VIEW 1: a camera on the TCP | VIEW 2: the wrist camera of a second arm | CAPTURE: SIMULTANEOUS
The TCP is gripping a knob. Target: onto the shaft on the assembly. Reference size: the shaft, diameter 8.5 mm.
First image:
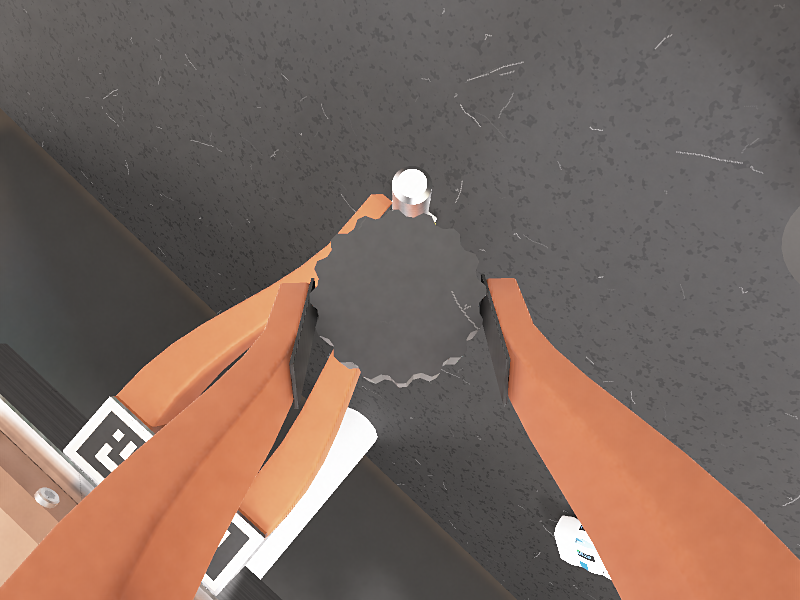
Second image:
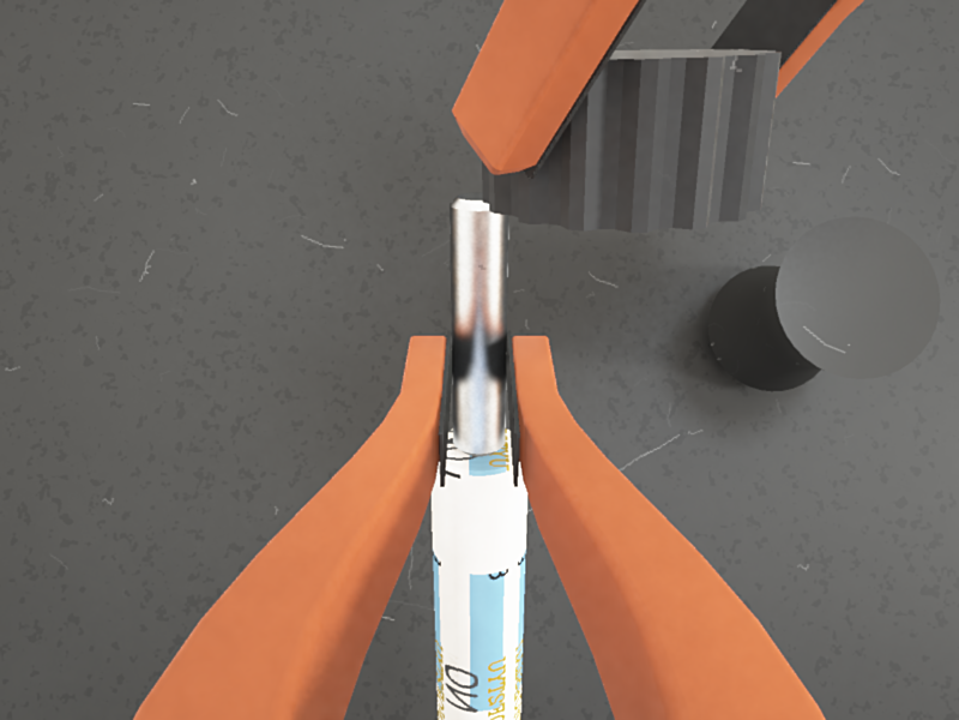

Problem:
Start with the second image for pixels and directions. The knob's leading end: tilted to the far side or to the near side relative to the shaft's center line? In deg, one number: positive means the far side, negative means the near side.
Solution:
0.2
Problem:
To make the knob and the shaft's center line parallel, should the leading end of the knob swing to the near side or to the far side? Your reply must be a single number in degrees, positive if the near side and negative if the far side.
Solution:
0.2
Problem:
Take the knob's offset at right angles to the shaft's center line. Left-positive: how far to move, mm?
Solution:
17 mm
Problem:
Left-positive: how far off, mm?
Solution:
-17 mm
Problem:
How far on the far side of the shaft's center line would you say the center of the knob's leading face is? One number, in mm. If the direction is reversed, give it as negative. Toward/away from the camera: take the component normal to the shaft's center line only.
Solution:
-21
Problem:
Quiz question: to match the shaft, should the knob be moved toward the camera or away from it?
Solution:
Away from it
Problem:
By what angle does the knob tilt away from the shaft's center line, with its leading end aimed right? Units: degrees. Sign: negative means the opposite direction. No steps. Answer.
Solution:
1.3
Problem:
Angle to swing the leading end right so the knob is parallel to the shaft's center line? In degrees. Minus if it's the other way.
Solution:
-1.3
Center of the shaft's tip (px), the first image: [412, 183]
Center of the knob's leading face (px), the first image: [399, 308]
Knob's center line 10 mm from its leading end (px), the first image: [398, 299]
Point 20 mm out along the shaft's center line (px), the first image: [414, 143]
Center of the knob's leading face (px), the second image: [618, 199]
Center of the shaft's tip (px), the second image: [479, 196]
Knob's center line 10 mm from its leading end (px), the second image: [622, 105]
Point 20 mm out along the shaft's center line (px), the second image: [479, 43]
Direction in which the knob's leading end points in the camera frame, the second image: [0.02, 0.92, 0.40]
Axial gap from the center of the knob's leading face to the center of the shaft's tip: 4 mm
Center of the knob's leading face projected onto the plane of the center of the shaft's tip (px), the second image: [615, 235]
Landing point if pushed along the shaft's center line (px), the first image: [399, 312]
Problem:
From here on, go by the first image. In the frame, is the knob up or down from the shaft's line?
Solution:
It's down from the line in the frame.
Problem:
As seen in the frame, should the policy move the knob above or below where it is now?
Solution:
Above
